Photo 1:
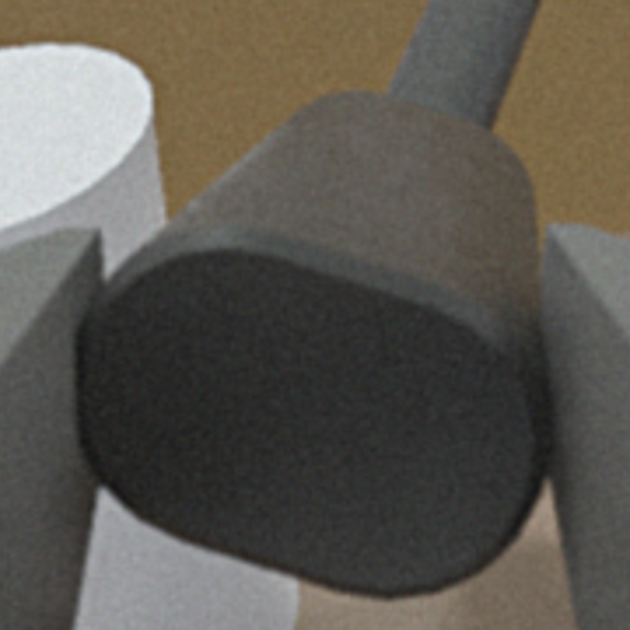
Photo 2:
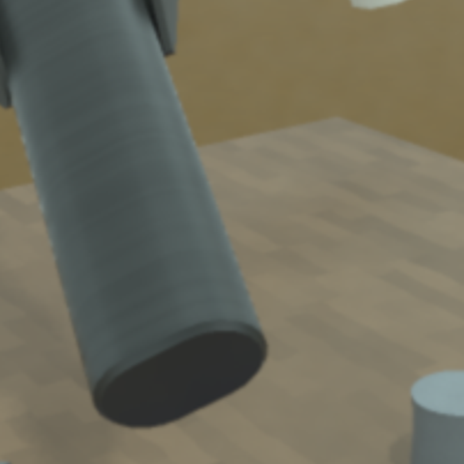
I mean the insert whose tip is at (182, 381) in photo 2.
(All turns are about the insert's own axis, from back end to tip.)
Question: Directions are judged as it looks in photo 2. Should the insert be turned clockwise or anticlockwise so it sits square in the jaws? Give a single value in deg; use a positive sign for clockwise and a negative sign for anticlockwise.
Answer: 18
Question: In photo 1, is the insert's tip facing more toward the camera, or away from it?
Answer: Away
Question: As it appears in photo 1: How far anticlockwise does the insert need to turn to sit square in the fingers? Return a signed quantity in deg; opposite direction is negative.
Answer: 18
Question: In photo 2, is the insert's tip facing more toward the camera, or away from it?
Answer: Toward
